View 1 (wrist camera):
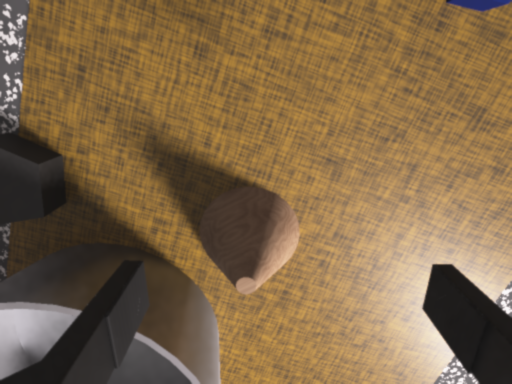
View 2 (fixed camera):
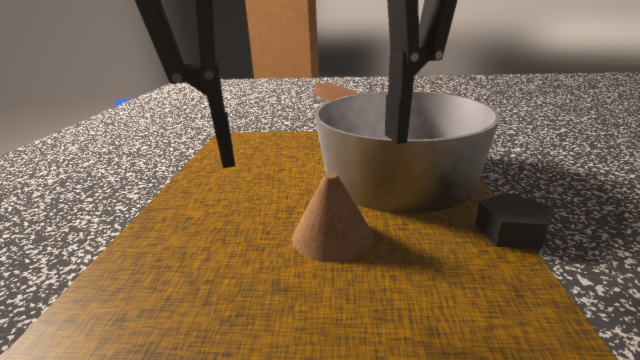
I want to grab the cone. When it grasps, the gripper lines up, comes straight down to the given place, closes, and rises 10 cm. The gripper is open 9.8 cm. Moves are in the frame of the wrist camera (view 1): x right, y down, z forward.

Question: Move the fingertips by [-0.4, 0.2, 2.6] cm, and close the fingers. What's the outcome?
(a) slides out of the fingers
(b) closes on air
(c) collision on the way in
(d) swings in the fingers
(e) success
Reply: b

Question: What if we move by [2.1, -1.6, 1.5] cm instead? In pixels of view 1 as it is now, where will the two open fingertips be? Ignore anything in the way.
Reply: [213, 231] and [460, 234]

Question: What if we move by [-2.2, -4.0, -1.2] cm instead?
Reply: [63, 165] and [375, 168]

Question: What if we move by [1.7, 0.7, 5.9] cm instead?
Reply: [215, 265] and [398, 267]
